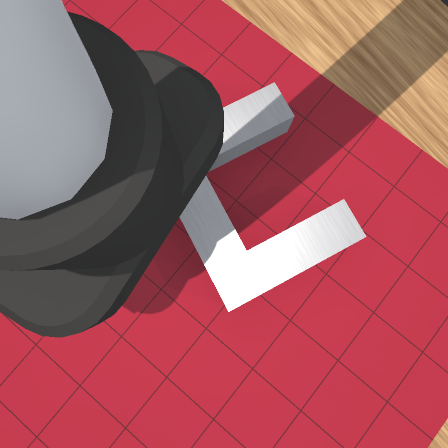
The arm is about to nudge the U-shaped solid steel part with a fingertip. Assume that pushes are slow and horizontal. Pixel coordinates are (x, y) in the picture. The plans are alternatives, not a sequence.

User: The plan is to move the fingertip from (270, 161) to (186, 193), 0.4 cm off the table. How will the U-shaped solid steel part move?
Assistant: It slides, and turns counterclockwise by about 15° (seen from above).

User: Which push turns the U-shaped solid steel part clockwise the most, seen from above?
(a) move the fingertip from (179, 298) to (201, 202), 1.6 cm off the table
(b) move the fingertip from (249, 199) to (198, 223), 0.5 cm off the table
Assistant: (a)

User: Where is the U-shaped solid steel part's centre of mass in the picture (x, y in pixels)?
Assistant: (239, 201)

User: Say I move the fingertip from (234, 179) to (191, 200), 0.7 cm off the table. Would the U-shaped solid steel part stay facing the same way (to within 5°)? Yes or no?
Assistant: No

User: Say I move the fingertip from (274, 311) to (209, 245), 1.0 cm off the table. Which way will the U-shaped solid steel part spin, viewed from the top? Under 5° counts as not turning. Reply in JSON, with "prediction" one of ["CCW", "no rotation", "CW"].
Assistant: {"prediction": "CW"}

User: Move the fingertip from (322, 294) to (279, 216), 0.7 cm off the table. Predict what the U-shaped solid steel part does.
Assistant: It slides, and turns counterclockwise by about 15° (seen from above).

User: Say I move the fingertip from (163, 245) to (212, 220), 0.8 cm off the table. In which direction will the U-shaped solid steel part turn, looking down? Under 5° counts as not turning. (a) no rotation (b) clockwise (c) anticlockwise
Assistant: a

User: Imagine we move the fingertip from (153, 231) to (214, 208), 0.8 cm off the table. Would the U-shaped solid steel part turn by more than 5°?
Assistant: No

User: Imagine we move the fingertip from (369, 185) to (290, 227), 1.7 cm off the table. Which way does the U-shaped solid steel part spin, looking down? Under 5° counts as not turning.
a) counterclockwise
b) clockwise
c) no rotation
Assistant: b

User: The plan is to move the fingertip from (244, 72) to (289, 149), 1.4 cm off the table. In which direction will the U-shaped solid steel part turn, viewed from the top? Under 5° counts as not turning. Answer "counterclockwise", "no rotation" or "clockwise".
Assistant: clockwise
